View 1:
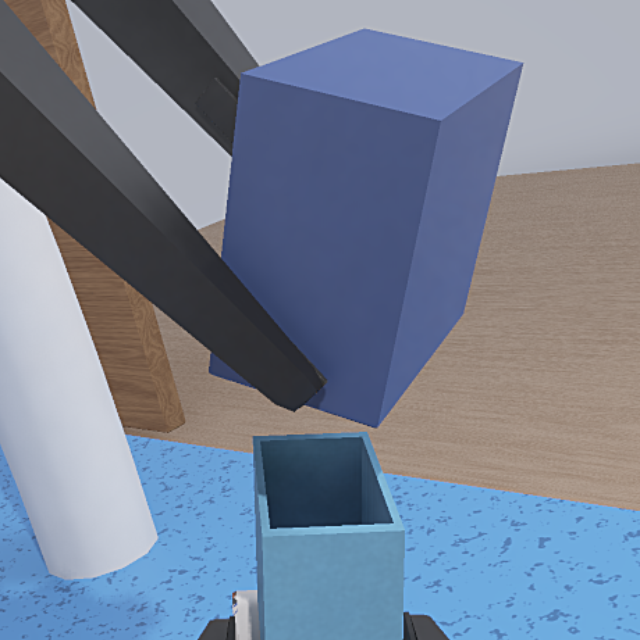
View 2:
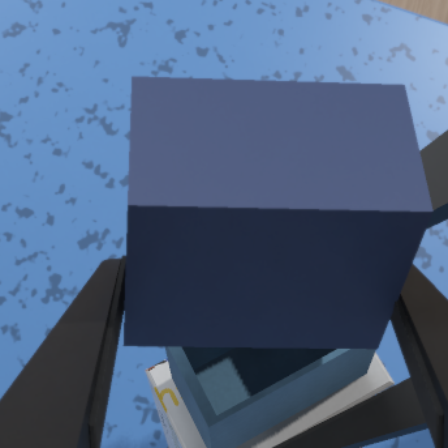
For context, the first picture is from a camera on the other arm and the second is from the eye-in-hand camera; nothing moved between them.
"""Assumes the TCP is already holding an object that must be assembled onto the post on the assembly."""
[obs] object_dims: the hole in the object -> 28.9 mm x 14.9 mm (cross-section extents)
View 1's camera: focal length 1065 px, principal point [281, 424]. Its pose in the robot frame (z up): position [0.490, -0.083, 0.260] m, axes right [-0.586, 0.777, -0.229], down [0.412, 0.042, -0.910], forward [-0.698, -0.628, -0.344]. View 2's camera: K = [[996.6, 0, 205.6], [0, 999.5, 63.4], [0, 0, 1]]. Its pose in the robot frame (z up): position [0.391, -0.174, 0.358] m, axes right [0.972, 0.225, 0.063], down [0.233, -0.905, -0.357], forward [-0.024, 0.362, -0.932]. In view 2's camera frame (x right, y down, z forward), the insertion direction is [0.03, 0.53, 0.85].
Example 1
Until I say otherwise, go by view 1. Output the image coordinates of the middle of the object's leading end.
[346, 343]
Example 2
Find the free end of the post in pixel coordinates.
[320, 478]
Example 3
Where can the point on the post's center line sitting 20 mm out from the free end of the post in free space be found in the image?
[319, 306]
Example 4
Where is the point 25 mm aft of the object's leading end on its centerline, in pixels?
[387, 117]
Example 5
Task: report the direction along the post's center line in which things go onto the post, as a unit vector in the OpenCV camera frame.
[0.02, 0.94, 0.35]
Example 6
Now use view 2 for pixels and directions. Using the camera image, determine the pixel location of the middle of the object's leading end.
[247, 285]
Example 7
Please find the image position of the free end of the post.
[272, 332]
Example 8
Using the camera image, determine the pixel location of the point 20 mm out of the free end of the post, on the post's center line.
[276, 285]
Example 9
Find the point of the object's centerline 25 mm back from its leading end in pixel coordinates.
[270, 168]
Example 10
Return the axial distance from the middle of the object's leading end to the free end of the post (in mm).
15 mm
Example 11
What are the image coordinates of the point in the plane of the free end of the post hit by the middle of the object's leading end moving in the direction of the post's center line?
[247, 321]
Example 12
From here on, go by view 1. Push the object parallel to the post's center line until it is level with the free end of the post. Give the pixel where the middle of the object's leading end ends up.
[346, 468]
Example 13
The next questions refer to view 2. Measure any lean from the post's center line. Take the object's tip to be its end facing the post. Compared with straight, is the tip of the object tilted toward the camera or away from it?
The tip is tilted 13° toward the camera.
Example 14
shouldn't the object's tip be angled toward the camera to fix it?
no
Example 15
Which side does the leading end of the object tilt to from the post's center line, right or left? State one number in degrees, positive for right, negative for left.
-5
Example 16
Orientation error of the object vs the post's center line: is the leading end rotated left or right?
left
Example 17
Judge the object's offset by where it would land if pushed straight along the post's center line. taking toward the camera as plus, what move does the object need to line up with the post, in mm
+1 mm
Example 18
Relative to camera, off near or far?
Far
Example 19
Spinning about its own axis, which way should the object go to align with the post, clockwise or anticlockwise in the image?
It should go anticlockwise.
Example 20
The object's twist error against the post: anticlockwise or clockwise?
The twist error is clockwise.
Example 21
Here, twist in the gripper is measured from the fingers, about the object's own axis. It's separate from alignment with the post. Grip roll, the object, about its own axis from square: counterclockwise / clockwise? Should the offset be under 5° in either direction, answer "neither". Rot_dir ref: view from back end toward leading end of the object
neither
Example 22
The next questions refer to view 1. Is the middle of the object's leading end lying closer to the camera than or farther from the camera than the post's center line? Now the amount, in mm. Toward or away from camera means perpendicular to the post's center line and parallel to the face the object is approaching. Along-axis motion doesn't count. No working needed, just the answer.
farther, 3 mm
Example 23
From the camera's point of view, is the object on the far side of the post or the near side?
The far side
